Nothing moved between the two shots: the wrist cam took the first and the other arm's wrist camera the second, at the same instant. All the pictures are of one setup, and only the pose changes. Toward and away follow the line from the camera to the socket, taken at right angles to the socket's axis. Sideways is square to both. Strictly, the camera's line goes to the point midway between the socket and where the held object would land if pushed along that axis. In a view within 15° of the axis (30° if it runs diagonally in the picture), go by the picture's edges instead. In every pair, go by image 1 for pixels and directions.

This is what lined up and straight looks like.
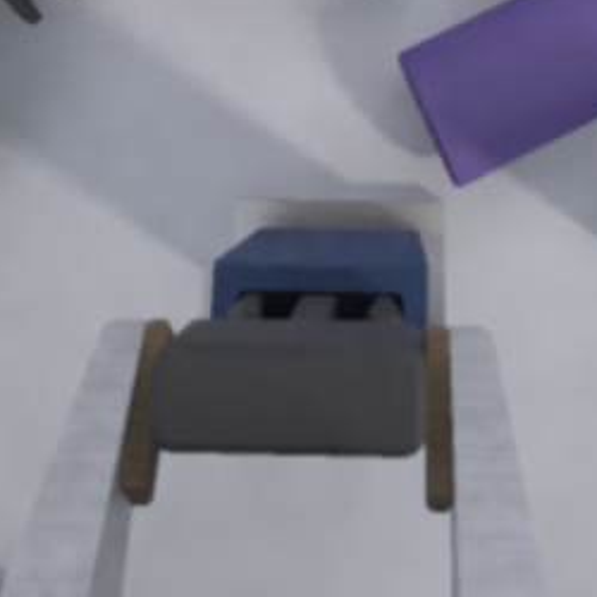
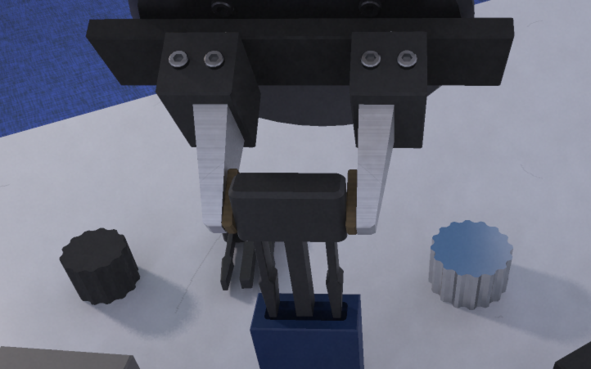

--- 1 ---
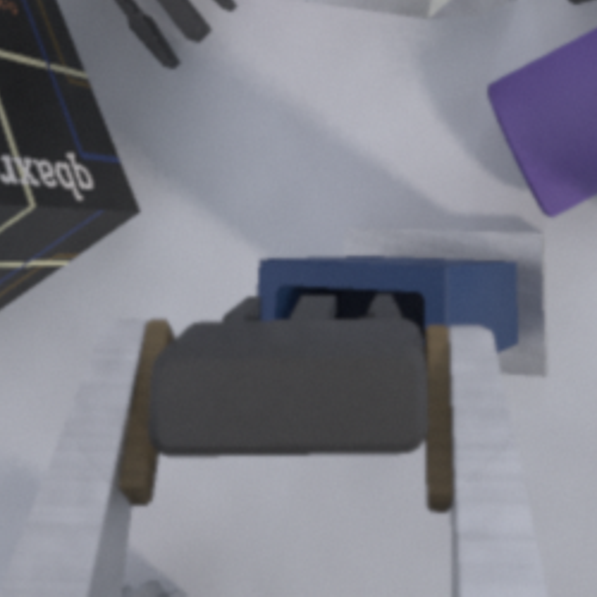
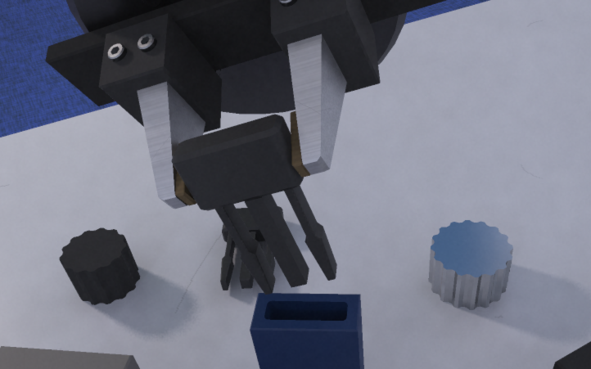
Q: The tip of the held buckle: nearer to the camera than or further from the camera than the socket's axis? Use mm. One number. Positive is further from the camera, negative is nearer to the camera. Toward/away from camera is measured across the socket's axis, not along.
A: -0.1

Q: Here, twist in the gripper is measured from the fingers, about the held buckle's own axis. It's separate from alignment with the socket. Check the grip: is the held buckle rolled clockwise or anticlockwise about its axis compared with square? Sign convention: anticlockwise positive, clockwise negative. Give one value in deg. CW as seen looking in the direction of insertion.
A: 2

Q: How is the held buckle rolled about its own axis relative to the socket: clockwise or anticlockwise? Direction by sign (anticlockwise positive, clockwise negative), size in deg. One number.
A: 2

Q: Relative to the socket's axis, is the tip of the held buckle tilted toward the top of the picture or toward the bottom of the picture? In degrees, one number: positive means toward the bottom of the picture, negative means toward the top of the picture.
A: -8

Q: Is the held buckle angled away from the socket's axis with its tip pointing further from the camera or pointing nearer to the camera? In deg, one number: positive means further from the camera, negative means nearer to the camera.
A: 16
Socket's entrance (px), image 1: (348, 314)
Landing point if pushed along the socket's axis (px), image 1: (349, 314)
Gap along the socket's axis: 12.2 mm

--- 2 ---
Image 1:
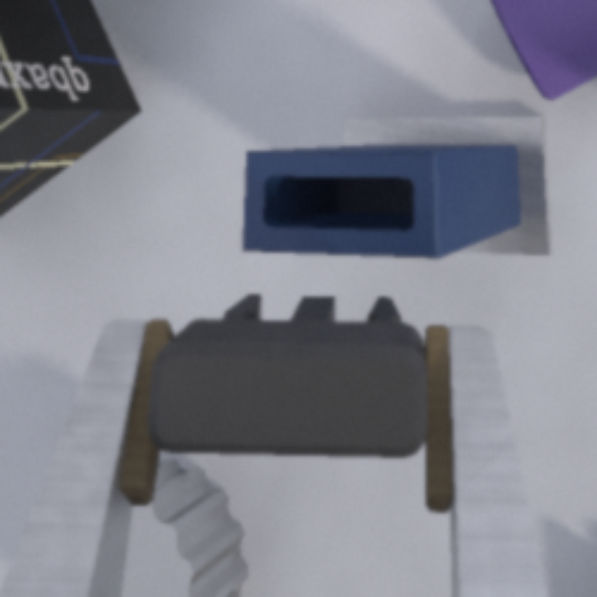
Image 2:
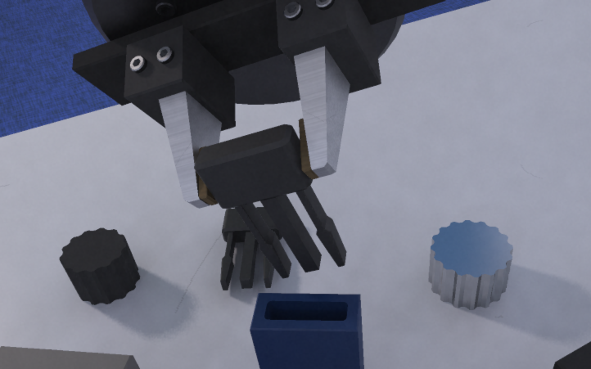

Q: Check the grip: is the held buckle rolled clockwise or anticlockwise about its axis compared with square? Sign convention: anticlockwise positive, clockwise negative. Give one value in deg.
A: 0

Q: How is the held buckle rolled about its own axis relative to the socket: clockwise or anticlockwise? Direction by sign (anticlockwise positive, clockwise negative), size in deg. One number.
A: -1

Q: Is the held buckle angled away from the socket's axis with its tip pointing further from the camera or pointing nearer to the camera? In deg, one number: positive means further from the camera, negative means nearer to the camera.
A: 18
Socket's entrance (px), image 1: (337, 202)
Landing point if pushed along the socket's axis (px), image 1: (328, 315)
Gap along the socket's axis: 3.5 mm

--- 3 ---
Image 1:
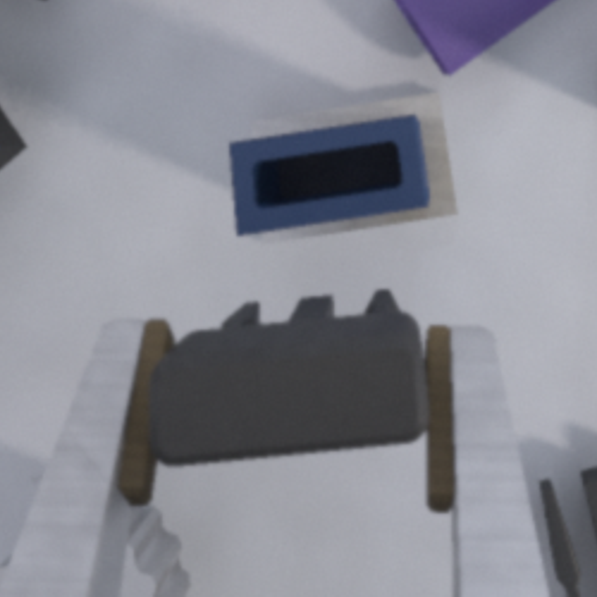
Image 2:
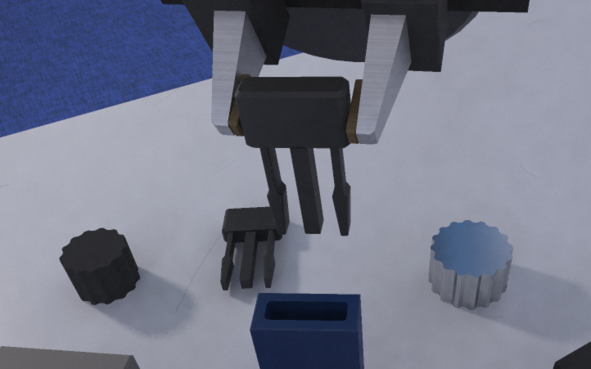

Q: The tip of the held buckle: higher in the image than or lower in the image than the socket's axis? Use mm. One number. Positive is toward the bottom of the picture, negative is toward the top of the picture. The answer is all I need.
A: 16.7

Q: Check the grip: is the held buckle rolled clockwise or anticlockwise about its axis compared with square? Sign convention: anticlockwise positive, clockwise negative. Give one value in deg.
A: 6

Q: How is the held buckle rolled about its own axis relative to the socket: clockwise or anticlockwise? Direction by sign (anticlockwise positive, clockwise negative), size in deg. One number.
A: -3

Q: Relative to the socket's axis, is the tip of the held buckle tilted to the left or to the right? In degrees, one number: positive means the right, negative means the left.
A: -2

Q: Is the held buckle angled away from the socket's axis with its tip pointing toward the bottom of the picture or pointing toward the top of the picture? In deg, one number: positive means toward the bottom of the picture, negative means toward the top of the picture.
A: 0
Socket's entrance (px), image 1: (327, 174)
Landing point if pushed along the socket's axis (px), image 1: (329, 303)
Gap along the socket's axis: 14.4 mm

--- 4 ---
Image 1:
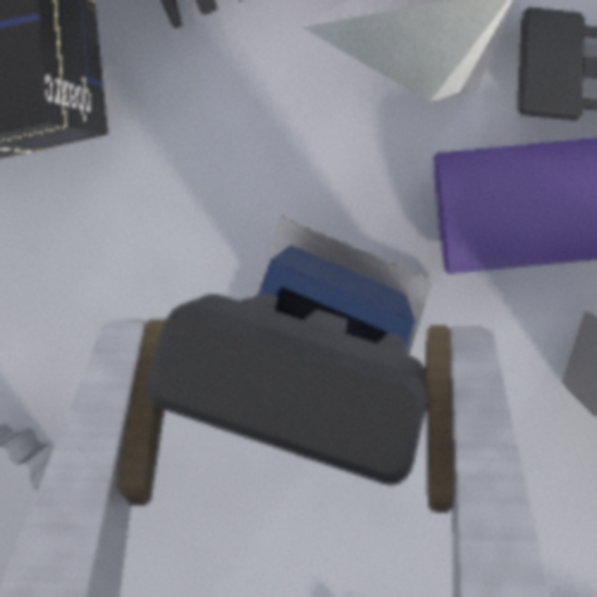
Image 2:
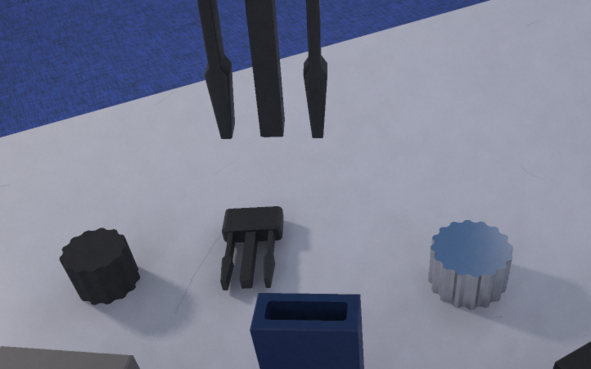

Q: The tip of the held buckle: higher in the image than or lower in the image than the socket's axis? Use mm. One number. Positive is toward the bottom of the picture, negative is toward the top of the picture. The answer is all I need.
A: -5.4

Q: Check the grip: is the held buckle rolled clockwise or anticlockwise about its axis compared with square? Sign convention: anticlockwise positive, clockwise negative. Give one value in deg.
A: -14

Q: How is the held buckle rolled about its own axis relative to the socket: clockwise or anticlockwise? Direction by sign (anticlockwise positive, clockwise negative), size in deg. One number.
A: 6

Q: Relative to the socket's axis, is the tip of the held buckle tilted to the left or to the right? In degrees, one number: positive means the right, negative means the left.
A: 3

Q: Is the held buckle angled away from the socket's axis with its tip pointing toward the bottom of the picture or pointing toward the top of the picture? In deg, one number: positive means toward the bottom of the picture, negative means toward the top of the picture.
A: 1
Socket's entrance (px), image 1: (328, 328)
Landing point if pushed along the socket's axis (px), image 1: (339, 293)
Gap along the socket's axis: 59.8 mm

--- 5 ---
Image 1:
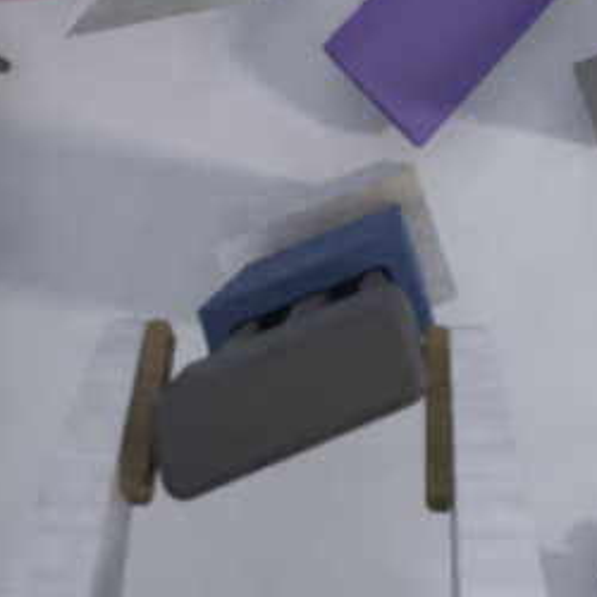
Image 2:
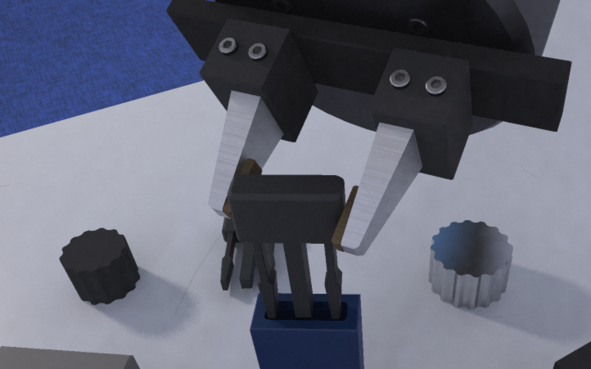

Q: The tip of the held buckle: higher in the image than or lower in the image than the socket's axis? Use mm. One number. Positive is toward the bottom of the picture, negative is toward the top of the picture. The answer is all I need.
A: -0.1

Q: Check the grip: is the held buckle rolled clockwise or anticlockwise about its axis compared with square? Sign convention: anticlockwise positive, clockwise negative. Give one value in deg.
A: 21

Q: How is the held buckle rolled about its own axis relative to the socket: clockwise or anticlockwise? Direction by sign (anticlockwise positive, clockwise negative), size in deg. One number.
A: 0

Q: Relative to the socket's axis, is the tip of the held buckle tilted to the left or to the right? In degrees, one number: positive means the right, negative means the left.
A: 0

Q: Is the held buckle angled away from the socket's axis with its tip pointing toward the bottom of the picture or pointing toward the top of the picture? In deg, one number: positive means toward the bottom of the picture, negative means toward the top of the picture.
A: 0
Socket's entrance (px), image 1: (316, 321)
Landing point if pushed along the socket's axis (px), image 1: (318, 320)
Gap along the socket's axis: 0.1 mm
